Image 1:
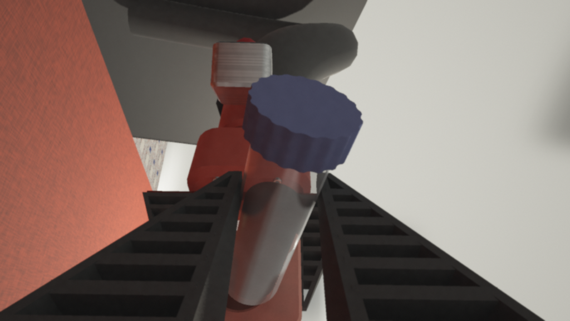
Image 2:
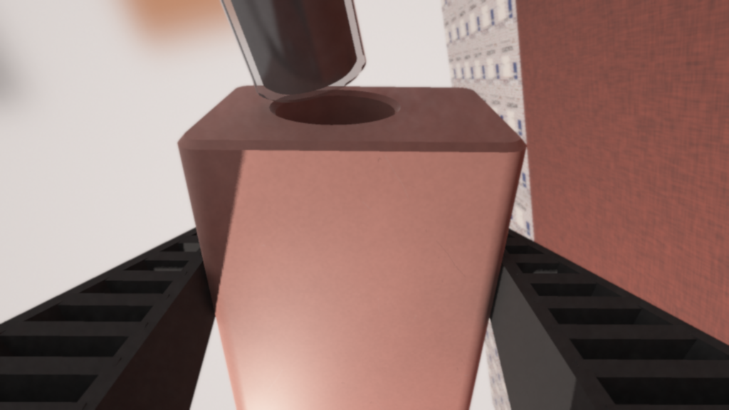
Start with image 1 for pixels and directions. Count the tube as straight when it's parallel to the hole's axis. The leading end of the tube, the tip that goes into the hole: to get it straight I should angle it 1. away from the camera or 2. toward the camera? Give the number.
1
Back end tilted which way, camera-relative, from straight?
Away from the camera.
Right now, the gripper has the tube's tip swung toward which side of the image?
Left
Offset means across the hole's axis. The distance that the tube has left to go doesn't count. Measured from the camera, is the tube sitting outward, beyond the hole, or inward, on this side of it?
Inward
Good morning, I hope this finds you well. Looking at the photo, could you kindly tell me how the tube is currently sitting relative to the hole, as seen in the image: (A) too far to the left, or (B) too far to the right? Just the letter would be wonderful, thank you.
B
